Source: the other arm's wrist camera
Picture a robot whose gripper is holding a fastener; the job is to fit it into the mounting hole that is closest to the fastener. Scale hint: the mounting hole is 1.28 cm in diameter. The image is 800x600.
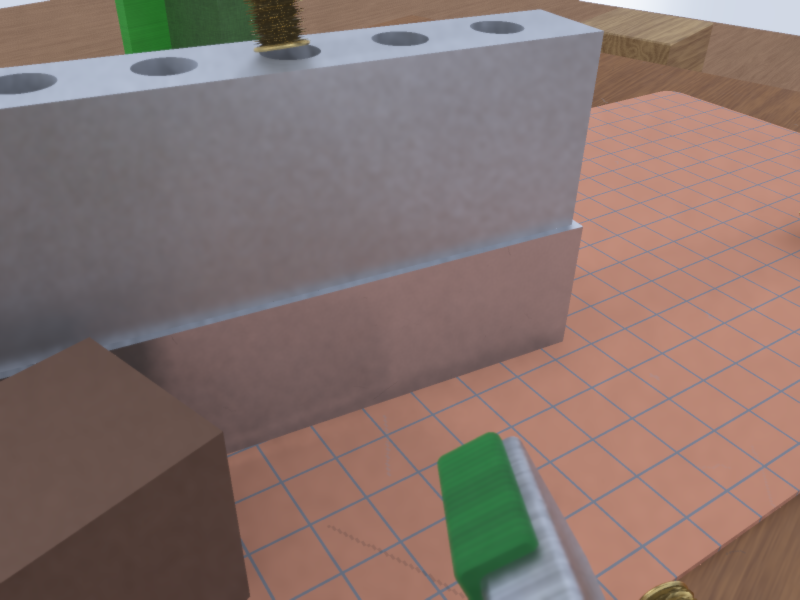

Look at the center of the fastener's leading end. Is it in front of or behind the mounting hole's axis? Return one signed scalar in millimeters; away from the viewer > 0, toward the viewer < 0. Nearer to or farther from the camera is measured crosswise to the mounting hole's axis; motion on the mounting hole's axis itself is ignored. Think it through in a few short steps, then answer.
Lower end at (282, 48), mounting hole at (290, 51)
Gap along the axis ≈ 1.6 mm
Pushed straight in, it lands at (282, 56)
Its miss has a component of 4.9 px toward the viewer
Scale that way ≈ 1.33 px/mm
Offset = 4.9 / 1.33 = 3.7 mm
Answer: -3.7

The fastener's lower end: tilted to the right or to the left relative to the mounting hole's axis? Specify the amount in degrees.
Right, 7 degrees

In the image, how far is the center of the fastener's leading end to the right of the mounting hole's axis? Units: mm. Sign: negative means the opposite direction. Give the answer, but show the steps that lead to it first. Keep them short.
Lower end at (282, 48), mounting hole at (290, 51)
Gap along the axis ≈ 1.6 mm
Pushed straight in, it lands at (282, 56)
Its miss has a component of 7.6 px to the left
Scale that way ≈ 4.92 px/mm
Offset = 7.6 / 4.92 = 1.5 mm
Answer: -1.5

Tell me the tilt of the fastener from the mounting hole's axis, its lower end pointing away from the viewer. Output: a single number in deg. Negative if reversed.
-14
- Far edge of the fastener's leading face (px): (283, 47)
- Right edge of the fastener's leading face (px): (310, 44)
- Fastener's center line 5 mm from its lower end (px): (277, 22)
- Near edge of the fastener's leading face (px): (281, 49)
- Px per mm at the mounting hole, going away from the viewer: 1.3
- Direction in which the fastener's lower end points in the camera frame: [0.14, 0.92, 0.36]
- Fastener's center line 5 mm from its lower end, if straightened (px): (280, 22)
